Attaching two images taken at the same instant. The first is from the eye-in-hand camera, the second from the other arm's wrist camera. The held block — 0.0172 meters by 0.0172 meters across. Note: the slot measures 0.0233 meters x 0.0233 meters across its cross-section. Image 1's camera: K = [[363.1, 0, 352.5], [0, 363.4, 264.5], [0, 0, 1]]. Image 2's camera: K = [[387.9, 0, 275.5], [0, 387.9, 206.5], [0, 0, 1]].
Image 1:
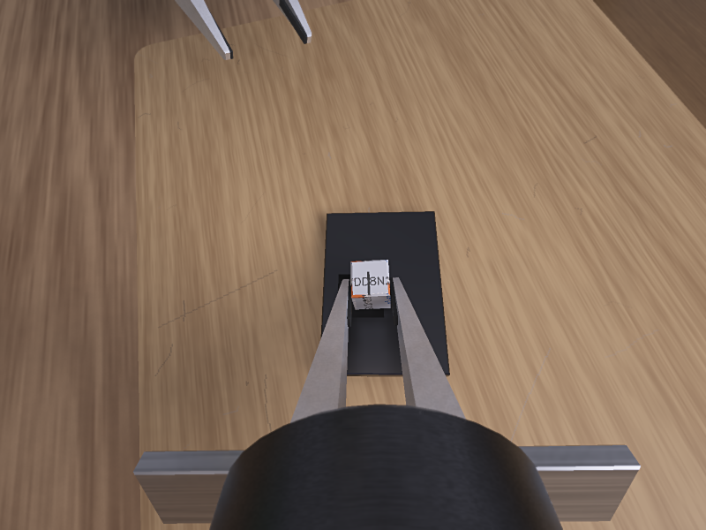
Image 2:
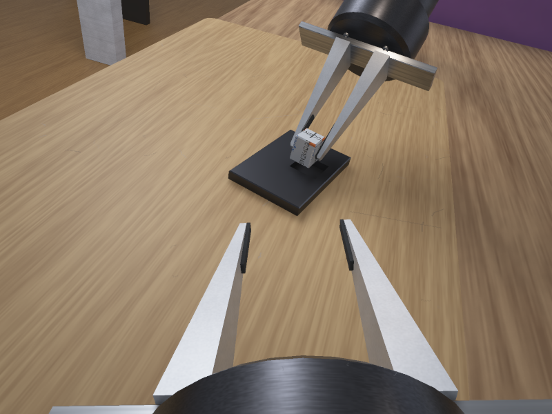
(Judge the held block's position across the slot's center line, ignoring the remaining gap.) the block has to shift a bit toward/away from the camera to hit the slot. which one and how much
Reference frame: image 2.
toward, 2.0 mm

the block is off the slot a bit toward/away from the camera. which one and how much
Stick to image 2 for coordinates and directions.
away, 2.0 mm

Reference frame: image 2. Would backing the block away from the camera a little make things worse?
Yes

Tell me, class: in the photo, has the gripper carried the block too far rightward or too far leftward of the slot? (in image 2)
It has carried it too far leftward.

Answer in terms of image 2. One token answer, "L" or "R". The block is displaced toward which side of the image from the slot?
L

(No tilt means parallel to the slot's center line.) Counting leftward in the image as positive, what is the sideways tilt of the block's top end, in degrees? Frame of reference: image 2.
-3°
